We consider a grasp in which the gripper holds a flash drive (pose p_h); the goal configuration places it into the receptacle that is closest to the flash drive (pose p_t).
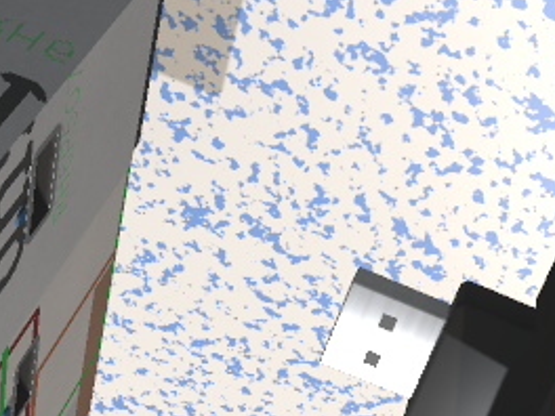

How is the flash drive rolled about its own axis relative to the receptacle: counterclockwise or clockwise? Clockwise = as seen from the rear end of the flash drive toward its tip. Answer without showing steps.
Clockwise
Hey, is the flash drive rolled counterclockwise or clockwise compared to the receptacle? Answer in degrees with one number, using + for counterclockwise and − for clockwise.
-20
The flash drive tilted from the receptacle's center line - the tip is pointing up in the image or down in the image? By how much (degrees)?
Up, 1°
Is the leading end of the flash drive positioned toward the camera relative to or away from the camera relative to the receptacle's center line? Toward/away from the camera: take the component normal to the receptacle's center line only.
Away
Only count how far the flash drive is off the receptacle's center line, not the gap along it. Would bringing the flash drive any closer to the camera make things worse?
No
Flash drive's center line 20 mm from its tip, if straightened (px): (493, 372)
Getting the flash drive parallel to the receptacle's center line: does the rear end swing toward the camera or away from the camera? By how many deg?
Away, 1°
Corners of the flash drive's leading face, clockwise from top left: (359, 265), (325, 346), (317, 363), (352, 280)
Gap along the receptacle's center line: 35 mm
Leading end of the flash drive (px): (338, 314)
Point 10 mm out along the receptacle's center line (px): (131, 219)
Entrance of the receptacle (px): (42, 185)
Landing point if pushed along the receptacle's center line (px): (46, 204)
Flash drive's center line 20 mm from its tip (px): (492, 376)
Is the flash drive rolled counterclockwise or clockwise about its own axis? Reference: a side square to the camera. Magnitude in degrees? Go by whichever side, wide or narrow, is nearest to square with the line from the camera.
Counterclockwise, 28°
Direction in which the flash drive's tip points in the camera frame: [-0.91, -0.38, -0.15]
